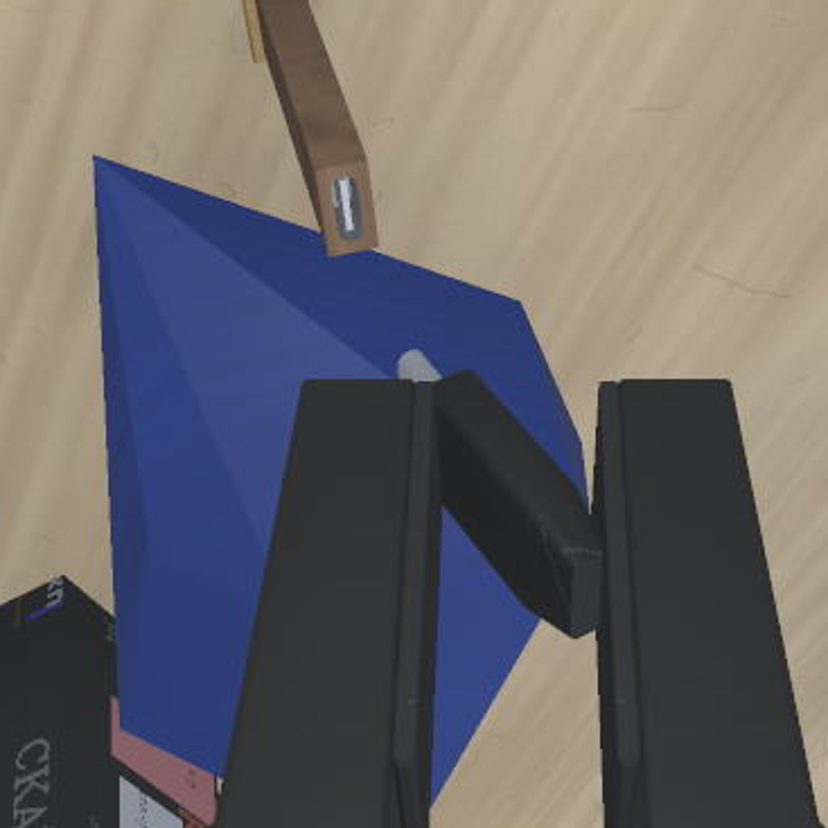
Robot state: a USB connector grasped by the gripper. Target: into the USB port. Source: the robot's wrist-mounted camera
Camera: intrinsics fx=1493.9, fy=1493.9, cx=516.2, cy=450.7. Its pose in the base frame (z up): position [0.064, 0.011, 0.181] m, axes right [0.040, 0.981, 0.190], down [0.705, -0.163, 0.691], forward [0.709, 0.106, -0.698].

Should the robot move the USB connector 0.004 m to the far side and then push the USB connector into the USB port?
Not yet. Swing the USB connector's back end 16° left and 5° to the near side, pivoting on its tip. Then make that move, and slide it straight in.
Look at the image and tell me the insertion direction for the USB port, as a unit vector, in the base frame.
[0.00, -0.08, -1.00]
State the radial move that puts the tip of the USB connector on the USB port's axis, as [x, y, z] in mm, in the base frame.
[4.2, 0.4, 0.0]
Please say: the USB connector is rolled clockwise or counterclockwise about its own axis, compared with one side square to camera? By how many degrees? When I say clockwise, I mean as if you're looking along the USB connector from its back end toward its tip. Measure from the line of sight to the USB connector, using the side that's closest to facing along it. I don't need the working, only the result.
clockwise, 25°
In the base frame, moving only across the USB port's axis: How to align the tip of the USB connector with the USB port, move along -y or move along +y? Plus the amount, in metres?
0.000 m
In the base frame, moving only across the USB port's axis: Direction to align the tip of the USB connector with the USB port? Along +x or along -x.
+x
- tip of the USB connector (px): (410,383)
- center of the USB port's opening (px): (347,209)
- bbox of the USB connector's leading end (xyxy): [396, 348, 424, 416]
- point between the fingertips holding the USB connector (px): (516,449)
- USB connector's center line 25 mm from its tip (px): (561,562)
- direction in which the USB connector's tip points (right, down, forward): [-0.53, -0.61, 0.59]
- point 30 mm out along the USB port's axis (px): (409,387)
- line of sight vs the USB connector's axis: 49°
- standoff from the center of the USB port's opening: 0.034 m
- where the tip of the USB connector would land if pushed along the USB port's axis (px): (339,178)
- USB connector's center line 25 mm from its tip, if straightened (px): (480,584)
